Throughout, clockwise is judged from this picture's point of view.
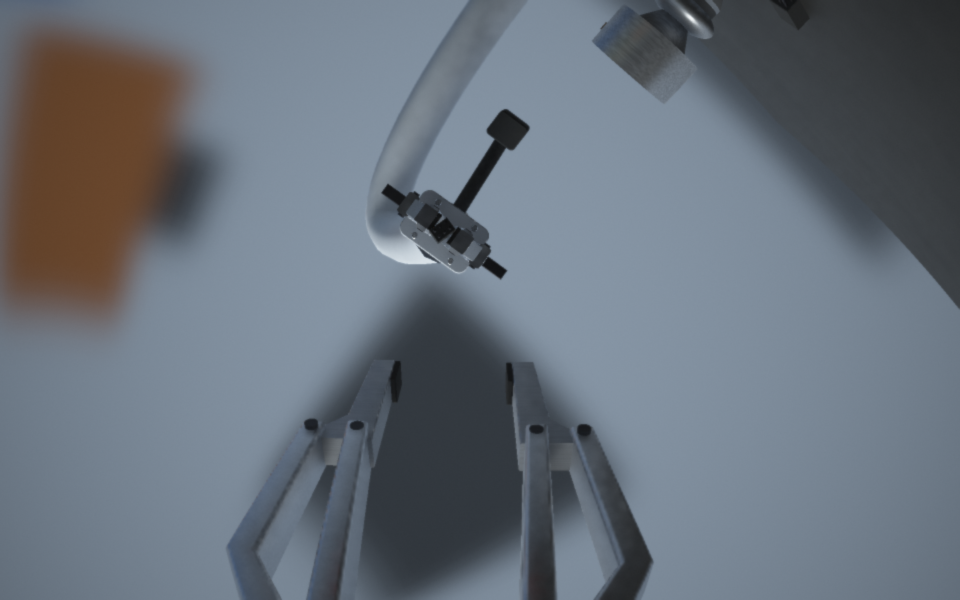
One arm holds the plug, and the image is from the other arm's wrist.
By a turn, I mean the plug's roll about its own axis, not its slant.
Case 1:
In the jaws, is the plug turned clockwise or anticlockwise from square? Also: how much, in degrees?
clockwise, 17°
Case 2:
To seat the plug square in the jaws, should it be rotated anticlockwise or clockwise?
anticlockwise
